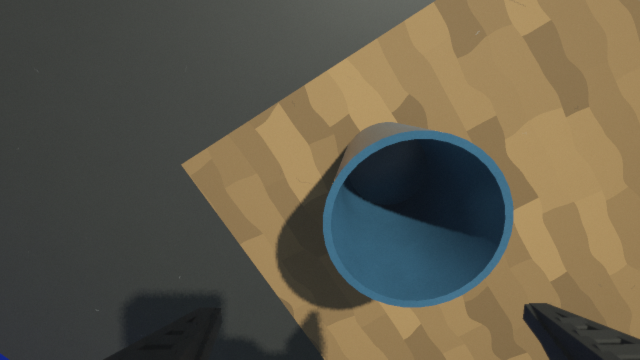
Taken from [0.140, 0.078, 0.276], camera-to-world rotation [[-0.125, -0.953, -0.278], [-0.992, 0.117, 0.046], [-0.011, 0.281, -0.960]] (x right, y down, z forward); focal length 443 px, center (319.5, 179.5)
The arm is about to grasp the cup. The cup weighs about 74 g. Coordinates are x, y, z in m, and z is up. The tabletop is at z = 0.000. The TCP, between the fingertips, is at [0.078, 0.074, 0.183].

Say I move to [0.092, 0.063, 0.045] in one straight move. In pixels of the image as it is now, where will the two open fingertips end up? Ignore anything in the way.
[297, 141] and [433, 138]

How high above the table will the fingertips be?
0.045 m

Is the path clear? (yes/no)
no

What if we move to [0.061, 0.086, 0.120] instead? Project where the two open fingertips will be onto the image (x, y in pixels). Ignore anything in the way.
[236, 263] and [422, 260]
